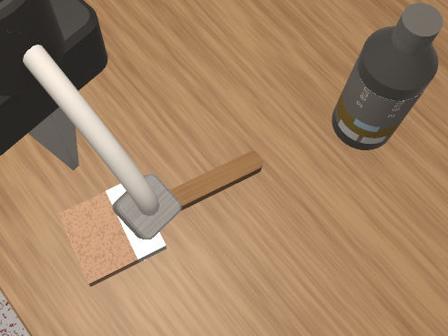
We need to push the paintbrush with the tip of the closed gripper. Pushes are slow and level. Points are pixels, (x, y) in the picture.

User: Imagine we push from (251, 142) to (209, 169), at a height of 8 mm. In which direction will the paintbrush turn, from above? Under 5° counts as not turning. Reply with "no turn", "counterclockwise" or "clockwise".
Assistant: no turn
